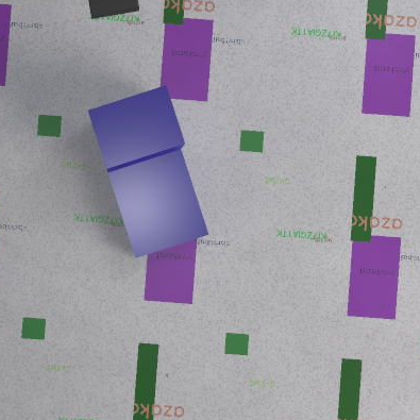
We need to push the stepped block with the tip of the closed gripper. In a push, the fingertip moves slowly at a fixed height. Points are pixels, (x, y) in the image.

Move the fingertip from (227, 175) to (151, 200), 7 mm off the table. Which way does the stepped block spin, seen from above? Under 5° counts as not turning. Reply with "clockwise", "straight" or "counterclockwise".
clockwise
